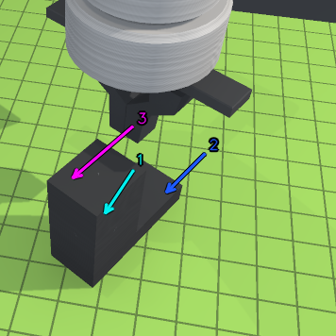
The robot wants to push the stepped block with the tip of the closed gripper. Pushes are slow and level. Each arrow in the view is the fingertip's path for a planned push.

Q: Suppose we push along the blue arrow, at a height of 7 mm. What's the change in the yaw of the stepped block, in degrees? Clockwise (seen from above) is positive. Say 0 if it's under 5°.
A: 0
